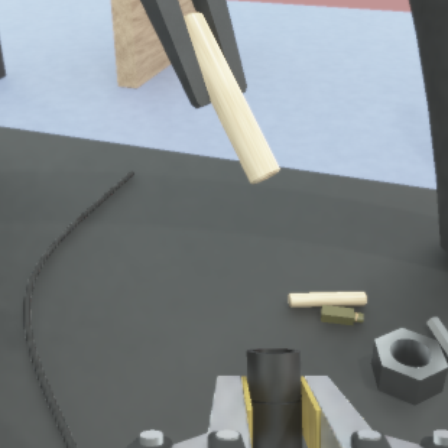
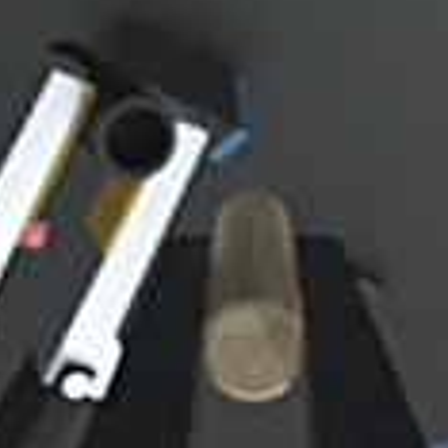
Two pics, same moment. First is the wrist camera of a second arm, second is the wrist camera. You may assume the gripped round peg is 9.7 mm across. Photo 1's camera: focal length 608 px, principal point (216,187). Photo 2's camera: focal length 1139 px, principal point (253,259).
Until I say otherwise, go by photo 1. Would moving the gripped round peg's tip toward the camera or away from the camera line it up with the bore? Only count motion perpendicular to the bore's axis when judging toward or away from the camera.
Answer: toward

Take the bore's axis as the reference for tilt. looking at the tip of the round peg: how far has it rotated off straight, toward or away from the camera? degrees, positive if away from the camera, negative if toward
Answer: +5°

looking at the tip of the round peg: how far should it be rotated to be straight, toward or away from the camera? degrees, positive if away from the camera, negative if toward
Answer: -5°

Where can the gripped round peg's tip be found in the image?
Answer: (266,178)

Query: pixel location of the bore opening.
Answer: (273,350)

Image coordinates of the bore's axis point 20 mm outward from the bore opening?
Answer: (272,279)

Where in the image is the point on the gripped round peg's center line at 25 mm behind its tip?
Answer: (229,104)

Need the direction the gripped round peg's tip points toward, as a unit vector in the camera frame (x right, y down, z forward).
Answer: [0.43, 0.89, -0.11]

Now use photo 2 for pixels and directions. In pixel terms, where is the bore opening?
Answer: (137,139)

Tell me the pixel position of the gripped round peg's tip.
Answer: (253,224)

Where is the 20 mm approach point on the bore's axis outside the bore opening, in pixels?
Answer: (177,174)

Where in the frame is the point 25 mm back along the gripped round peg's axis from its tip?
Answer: (253,269)

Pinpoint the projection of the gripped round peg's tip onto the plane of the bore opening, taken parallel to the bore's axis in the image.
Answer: (136,125)

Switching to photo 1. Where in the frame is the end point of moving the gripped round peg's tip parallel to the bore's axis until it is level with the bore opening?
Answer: (268,350)

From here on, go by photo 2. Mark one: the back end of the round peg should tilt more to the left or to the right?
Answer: right

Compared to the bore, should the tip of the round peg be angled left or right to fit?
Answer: Left.
